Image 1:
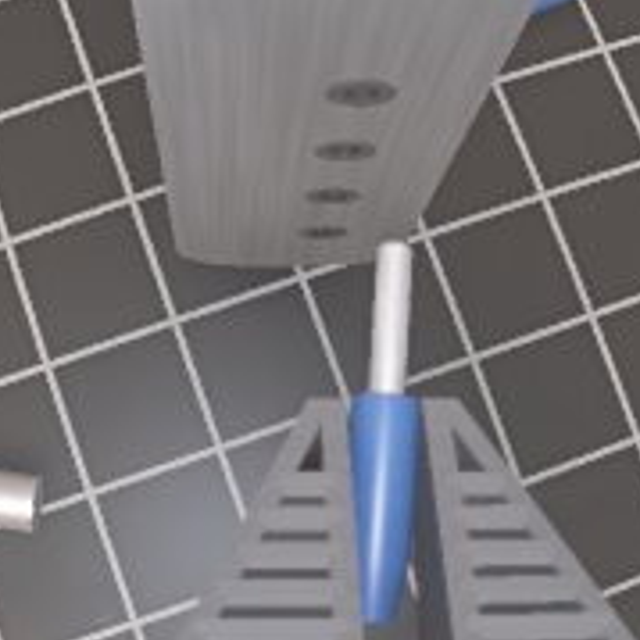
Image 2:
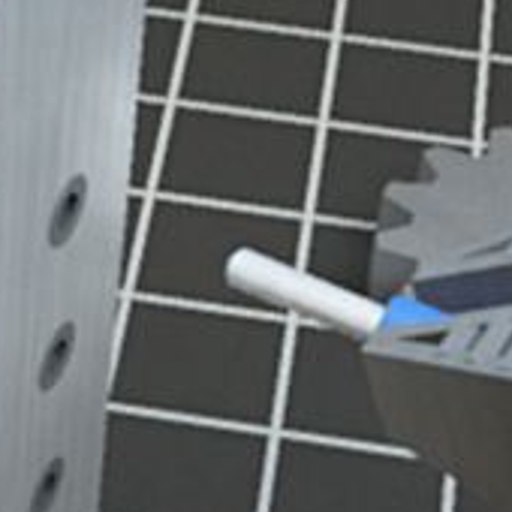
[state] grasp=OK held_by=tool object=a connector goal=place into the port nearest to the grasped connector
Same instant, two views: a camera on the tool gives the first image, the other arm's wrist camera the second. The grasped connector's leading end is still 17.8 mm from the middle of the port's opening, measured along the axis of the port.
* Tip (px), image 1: (395, 244)
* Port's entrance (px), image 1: (361, 93)
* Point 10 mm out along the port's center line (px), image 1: (364, 174)
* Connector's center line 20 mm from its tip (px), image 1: (384, 418)
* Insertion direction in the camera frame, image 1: [-0.01, -0.99, 0.14]
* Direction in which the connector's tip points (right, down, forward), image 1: [0.09, -0.98, 0.17]
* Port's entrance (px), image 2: (67, 211)
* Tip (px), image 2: (233, 264)
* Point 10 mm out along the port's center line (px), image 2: (152, 243)
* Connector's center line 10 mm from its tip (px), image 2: (317, 300)
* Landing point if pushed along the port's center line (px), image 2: (82, 207)
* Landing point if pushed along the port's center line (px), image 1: (389, 99)

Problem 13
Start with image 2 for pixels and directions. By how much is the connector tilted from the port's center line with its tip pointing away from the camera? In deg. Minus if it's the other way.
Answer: +5

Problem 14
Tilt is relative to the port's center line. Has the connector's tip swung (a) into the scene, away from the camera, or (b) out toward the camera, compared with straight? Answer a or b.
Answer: a

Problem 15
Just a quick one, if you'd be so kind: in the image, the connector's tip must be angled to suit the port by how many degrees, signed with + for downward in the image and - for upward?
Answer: +2°

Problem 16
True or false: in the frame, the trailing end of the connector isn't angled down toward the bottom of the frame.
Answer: False

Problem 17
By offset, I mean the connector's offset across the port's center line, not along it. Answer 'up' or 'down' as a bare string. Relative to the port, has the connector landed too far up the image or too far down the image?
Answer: up

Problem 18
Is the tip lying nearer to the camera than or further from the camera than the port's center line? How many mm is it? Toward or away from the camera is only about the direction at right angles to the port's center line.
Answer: Further, 3.9 mm

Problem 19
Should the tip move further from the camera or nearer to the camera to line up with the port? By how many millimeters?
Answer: Nearer, 3.9 mm

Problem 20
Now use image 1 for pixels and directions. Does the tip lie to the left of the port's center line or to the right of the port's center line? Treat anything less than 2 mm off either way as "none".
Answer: Right
